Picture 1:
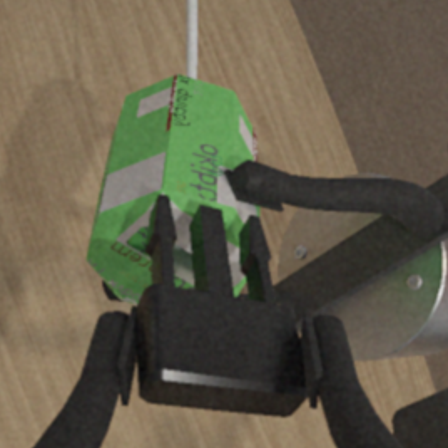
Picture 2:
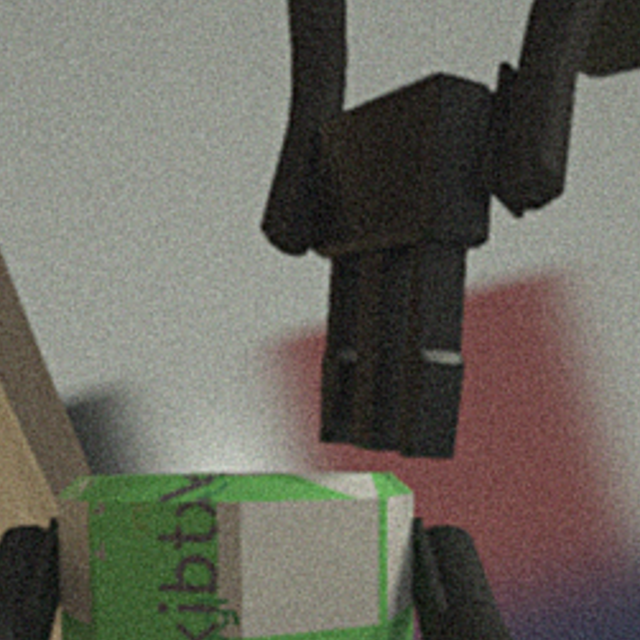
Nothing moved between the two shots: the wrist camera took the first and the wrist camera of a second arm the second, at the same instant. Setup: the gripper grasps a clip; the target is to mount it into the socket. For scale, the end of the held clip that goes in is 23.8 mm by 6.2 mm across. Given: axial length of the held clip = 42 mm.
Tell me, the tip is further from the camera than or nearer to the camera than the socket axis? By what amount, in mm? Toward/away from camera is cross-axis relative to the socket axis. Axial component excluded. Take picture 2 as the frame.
further, 7.8 mm

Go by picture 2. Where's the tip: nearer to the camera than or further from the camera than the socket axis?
further

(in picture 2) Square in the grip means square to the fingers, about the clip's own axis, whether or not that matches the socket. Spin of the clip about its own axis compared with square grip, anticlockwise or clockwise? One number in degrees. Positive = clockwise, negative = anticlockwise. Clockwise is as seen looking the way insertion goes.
20.8

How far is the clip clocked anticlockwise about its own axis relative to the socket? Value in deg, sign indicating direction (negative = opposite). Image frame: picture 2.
21.1

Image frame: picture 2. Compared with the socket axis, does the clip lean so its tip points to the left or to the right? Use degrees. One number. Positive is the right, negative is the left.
-4.0

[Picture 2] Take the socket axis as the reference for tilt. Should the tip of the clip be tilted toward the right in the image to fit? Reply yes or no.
yes

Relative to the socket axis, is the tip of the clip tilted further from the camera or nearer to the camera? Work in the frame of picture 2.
further

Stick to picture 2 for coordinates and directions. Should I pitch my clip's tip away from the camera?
No.

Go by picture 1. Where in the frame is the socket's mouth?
(178, 261)

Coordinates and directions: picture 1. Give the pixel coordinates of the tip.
(205, 216)

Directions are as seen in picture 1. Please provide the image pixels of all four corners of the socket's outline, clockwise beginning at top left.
(123, 242), (144, 224), (231, 278), (210, 294)

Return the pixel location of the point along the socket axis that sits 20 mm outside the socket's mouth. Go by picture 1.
(174, 334)

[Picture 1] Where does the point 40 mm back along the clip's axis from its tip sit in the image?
(226, 389)

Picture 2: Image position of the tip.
(382, 450)

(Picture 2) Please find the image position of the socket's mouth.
(251, 473)

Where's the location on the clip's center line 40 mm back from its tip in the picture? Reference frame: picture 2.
(402, 118)

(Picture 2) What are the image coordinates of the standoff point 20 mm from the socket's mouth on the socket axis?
(250, 293)

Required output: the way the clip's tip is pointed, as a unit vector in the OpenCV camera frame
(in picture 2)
[-0.06, 0.99, 0.14]

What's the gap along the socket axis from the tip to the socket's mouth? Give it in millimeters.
2.5 mm

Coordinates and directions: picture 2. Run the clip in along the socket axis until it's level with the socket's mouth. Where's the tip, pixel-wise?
(382, 471)

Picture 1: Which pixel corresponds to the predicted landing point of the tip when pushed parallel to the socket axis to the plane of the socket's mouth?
(205, 207)

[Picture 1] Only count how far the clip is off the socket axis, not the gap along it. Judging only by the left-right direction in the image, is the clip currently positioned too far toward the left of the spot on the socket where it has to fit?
No

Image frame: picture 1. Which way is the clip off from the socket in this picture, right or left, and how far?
Right, 5.0 mm
